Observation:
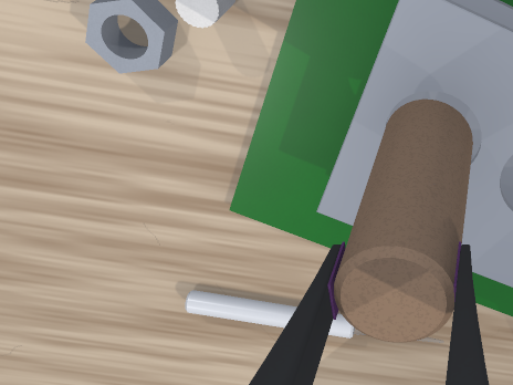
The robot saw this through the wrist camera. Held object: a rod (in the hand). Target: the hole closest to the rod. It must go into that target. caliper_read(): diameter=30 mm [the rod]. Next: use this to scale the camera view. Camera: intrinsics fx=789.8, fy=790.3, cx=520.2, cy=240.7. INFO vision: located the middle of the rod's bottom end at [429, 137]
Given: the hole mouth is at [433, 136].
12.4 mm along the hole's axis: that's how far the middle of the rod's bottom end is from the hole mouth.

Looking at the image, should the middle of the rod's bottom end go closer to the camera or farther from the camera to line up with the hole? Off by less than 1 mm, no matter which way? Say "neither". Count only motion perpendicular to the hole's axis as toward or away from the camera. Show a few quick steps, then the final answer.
Tip at [429, 137], hole at [433, 136]
Gap along the axis ≈ 12.4 mm
Pushed straight in, it lands at [432, 122]
Its miss has a component of 13.3 px closer to the camera
Scale that way ≈ 2.54 px/mm
Offset = 13.3 / 2.54 = 5.2 mm
=> farther
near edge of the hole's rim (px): [443, 92]
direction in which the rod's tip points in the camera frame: [0.00, -0.55, 0.83]
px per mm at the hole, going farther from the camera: 2.5
